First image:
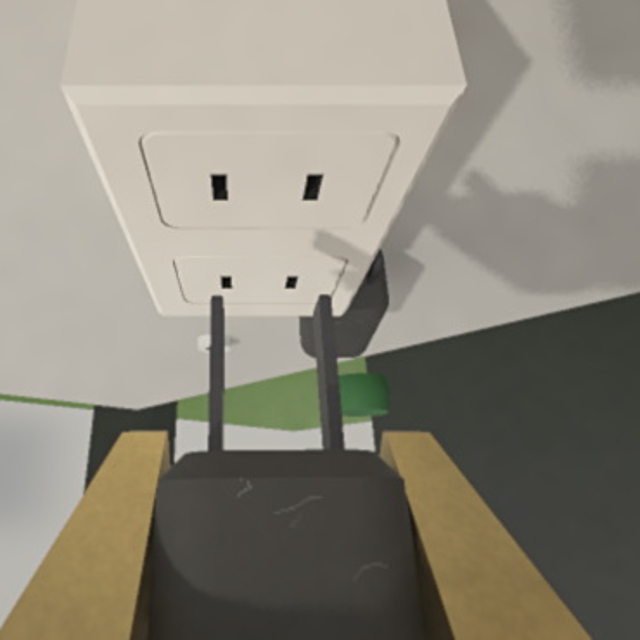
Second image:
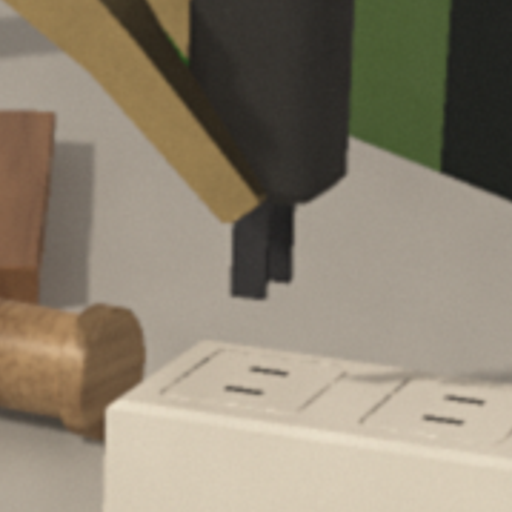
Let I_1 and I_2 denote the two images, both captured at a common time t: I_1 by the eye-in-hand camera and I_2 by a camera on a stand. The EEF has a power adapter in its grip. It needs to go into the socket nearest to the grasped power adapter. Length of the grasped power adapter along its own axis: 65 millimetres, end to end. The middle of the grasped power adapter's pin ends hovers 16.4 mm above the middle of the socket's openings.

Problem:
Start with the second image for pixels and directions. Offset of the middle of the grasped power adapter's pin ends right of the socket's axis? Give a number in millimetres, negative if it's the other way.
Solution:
0.1
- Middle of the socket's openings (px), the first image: x=266, y=187
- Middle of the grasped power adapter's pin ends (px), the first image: x=269, y=302
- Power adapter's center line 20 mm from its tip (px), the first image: x=275, y=481
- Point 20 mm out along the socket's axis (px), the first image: x=269, y=330
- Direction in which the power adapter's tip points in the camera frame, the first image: [-0.01, -0.89, 0.46]
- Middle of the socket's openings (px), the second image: x=256, y=380
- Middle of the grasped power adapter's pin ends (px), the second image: x=261, y=289
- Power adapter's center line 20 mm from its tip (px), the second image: x=265, y=176
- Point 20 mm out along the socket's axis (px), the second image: x=261, y=269
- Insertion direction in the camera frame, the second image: [-0.04, 0.95, 0.32]
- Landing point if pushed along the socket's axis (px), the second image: x=257, y=380
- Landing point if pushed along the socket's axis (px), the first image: x=267, y=187
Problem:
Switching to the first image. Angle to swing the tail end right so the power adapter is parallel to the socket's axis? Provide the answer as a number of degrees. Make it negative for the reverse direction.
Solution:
-1
